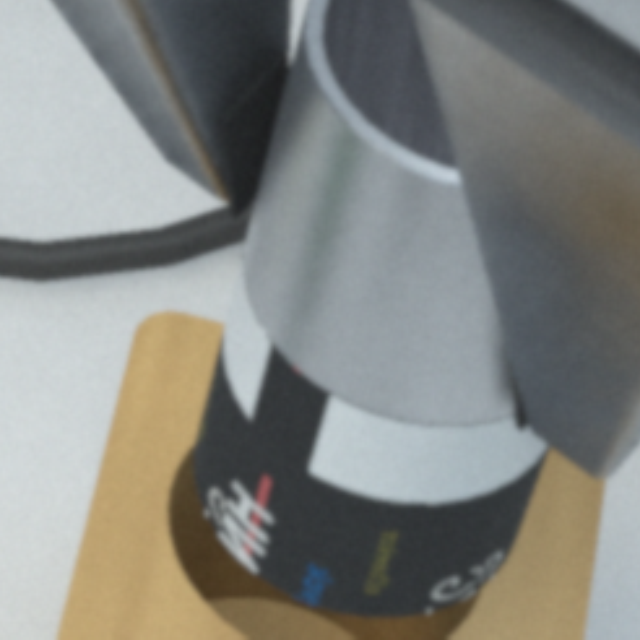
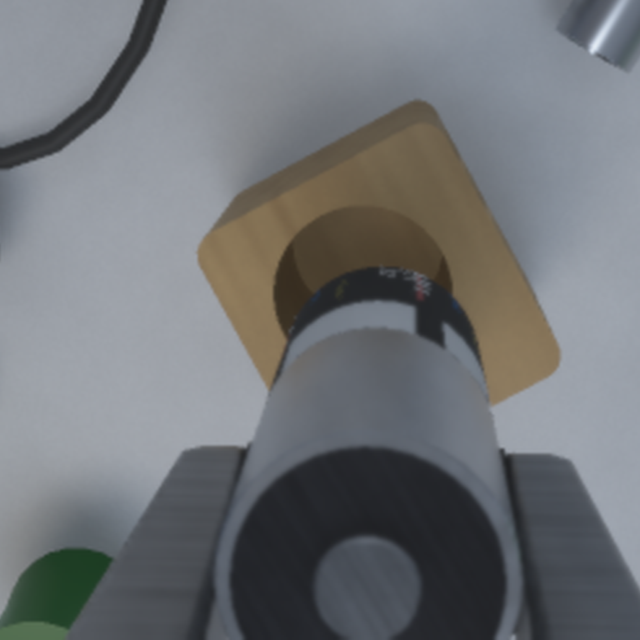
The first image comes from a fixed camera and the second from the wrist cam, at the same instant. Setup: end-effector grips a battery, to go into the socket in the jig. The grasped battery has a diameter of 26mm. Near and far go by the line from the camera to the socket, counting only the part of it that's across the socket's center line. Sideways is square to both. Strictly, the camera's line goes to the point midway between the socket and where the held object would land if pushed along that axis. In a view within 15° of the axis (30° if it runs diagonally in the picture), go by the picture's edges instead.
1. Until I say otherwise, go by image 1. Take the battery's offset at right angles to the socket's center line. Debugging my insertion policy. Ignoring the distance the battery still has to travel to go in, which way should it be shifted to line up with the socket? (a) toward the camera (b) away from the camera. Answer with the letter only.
b
